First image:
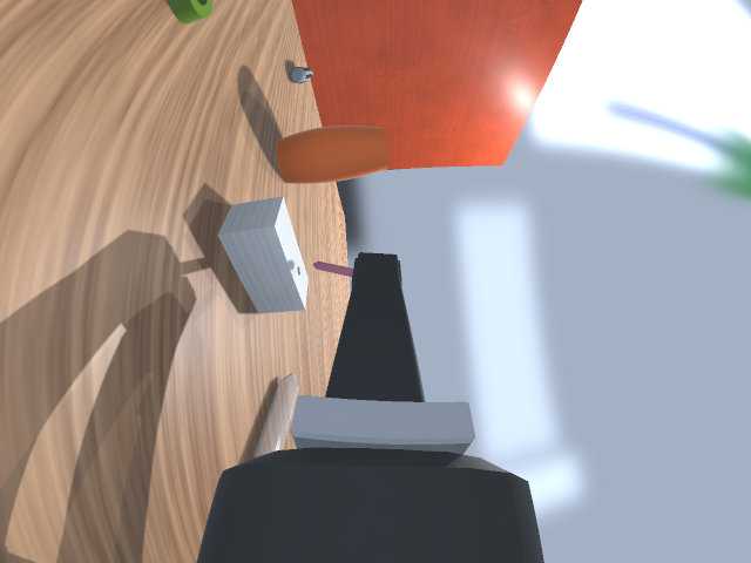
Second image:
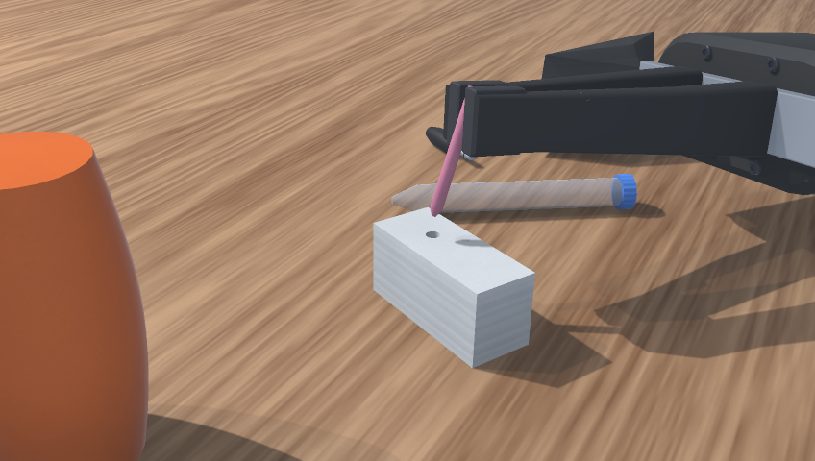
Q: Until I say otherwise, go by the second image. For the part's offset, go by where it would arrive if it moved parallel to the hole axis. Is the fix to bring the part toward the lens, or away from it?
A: Away from the lens, 2.6 mm.
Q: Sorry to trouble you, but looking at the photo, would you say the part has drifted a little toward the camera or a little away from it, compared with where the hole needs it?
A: toward
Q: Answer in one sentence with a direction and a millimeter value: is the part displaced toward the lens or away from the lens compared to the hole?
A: It is displaced 2.6 mm toward the lens.
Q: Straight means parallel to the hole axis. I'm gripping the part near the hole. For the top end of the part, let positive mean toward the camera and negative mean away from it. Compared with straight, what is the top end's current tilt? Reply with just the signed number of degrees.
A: -15
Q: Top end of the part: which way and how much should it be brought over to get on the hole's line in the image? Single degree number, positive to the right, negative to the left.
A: -16°
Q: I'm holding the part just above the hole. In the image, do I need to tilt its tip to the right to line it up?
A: Yes
